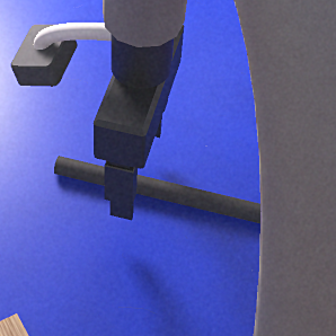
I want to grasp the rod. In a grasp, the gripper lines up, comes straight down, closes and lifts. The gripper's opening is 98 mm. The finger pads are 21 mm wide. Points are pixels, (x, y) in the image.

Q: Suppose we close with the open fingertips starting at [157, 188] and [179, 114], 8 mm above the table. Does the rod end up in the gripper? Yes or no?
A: No
